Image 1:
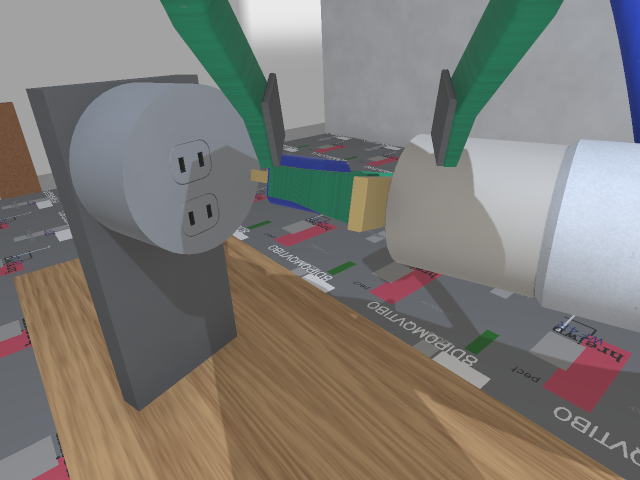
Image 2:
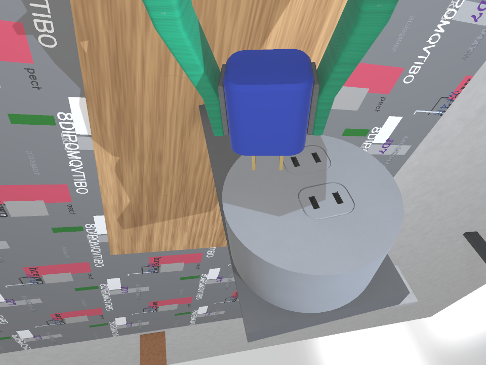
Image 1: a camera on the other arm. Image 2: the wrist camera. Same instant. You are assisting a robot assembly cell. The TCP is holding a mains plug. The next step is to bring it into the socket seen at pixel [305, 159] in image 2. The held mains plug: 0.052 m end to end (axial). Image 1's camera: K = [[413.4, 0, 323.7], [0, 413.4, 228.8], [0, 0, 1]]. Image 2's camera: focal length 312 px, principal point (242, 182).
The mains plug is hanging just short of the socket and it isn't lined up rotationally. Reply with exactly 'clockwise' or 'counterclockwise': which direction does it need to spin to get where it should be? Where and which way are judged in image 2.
counterclockwise
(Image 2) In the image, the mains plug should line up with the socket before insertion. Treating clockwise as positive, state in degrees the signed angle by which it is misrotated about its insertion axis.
+15°
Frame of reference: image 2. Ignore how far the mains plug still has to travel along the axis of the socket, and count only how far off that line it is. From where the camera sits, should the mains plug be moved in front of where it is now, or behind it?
behind
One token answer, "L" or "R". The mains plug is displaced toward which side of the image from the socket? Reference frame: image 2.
L
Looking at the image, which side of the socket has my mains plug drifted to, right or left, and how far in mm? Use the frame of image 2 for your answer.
Left, 19.6 mm
